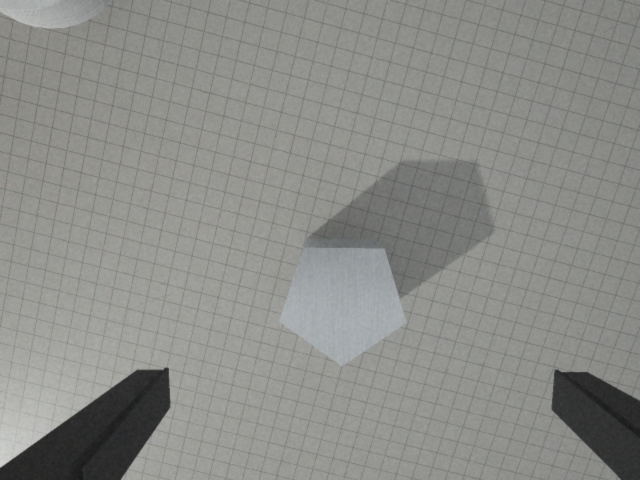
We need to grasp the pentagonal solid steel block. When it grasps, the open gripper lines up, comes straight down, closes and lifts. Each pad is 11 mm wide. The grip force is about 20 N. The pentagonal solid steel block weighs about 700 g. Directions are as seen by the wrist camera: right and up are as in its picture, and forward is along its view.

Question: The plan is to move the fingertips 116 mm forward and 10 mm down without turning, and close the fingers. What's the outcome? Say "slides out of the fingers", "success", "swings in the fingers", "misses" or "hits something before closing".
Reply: slides out of the fingers

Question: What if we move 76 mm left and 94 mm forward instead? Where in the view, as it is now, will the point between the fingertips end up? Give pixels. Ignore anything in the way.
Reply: (188, 321)

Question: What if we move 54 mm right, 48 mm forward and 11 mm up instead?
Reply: (488, 316)
